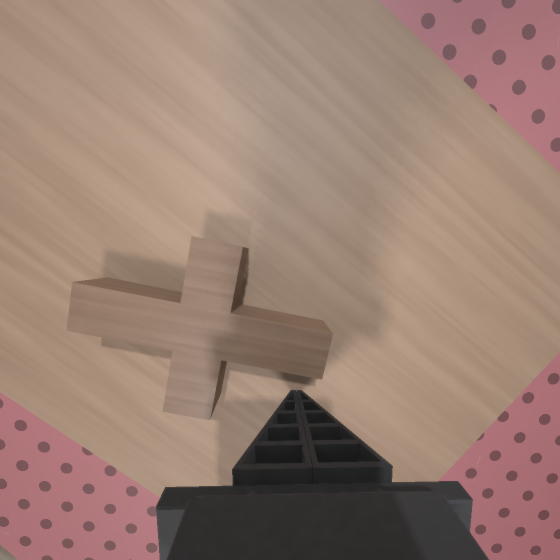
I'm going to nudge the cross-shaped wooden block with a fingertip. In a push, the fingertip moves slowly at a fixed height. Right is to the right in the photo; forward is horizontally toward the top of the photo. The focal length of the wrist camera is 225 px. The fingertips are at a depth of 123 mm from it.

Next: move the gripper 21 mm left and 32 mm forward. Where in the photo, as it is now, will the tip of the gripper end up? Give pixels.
(257, 340)

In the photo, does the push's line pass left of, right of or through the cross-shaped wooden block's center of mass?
Right of it

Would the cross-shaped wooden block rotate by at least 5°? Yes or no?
Yes
